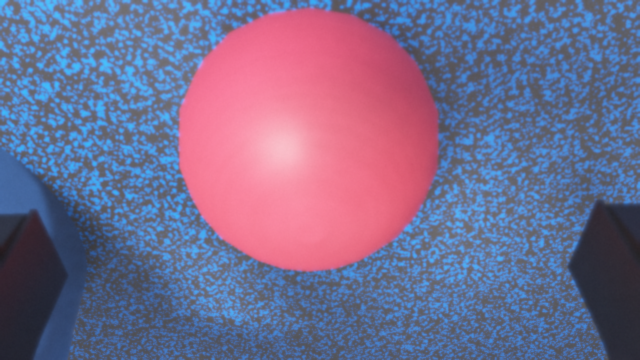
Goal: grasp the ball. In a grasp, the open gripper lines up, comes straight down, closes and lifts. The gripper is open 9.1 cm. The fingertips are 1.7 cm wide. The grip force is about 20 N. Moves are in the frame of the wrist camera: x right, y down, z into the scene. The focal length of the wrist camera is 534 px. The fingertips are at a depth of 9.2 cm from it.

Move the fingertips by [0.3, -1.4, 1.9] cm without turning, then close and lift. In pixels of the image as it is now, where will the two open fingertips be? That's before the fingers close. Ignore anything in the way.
[113, 164] and [550, 157]

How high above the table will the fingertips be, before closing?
3.4 cm

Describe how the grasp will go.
It's held firmly, and lifts cleanly.
